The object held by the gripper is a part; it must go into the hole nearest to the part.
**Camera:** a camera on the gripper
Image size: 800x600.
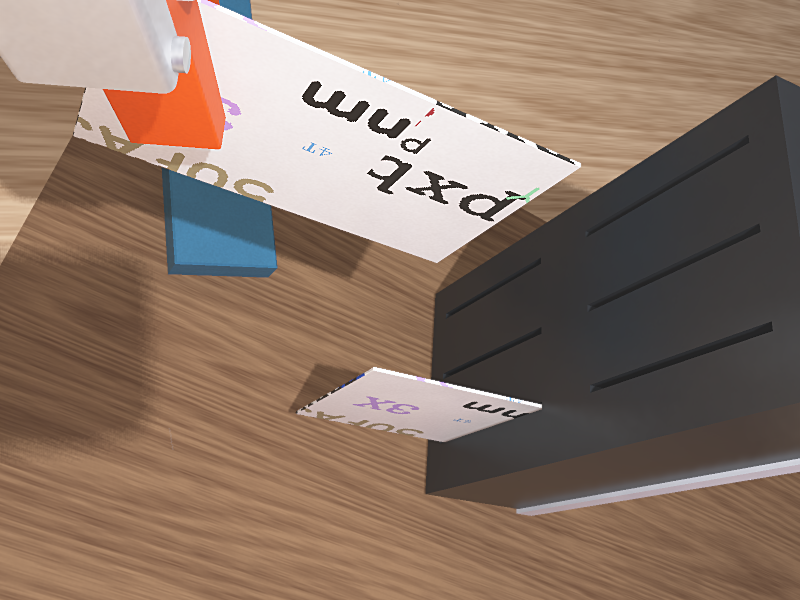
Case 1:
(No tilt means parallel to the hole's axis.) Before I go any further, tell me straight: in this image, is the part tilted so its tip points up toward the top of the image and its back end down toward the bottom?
No

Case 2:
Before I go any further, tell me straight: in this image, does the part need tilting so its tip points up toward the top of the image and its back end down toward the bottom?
Yes

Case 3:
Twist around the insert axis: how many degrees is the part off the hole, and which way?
2°, clockwise

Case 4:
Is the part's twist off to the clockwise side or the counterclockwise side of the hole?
clockwise

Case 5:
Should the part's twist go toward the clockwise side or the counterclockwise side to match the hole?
counterclockwise

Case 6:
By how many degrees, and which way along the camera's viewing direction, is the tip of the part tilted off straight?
2° toward the camera

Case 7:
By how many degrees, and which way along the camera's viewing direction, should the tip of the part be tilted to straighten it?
2° away from the camera
